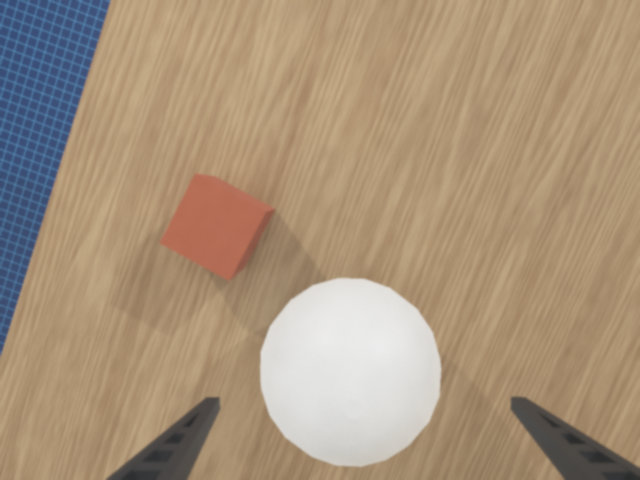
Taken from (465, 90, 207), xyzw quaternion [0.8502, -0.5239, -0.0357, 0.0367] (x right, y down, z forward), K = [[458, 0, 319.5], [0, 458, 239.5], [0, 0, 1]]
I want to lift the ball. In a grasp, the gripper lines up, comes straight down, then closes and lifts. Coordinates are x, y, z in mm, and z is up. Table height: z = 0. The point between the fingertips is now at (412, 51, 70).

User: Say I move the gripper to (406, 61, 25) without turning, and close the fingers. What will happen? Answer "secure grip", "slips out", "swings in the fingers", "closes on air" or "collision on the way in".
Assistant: secure grip

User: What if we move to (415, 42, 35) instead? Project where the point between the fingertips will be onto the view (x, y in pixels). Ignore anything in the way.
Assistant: (382, 365)

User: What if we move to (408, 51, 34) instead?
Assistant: (352, 370)

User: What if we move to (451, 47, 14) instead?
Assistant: (405, 270)

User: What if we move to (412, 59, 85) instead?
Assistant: (344, 416)

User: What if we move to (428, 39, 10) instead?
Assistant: (395, 323)

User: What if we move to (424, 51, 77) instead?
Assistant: (385, 378)
